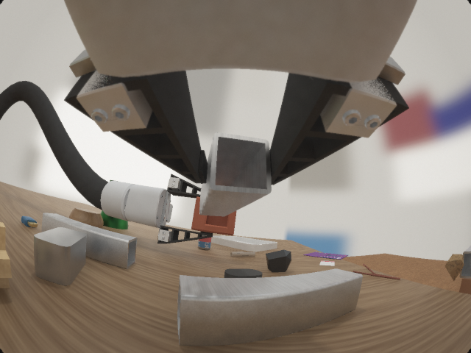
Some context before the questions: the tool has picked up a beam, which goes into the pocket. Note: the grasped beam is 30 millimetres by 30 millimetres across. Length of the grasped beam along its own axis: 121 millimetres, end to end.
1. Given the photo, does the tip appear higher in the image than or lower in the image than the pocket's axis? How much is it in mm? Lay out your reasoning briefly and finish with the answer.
Tip at (213,202), pocket at (217,214)
Gap along the axis ≈ 65.1 mm
Pushed straight in, it lands at (218,211)
Its miss has a component of 3.8 px toward the top of the picture
Scale that way ≈ 0.67 px/mm
Offset = 3.8 / 0.67 = 5.7 mm
Final answer: higher, 5.7 mm

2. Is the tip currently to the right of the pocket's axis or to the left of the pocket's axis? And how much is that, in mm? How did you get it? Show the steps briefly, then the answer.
Tip at (213,202), pocket at (217,214)
Gap along the axis ≈ 65.1 mm
Pushed straight in, it lands at (218,211)
Its miss has a component of 0.9 px right
Scale that way ≈ 0.68 px/mm
Offset = 0.9 / 0.68 = 1.3 mm
Final answer: right, 1.3 mm

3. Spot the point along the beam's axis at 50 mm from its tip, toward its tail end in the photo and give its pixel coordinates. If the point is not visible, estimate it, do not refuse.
(220,193)

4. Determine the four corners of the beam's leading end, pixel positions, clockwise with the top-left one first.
(200,188), (226,190), (226,216), (199,214)

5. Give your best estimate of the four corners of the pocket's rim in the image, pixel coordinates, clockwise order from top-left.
(208,203), (229,205), (226,226), (205,223)

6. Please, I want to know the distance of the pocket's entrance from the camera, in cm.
26.7 cm

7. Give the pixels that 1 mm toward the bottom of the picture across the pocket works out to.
0.7
